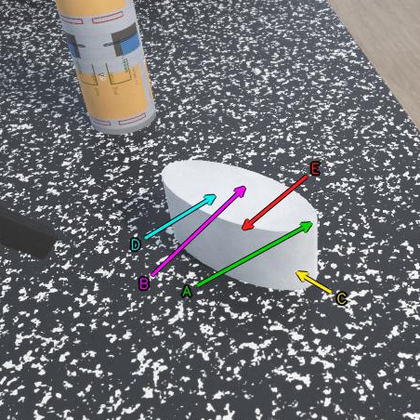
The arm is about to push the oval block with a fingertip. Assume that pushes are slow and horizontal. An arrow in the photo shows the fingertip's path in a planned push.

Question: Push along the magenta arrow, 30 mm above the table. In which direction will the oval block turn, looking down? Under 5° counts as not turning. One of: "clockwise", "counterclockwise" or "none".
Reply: clockwise
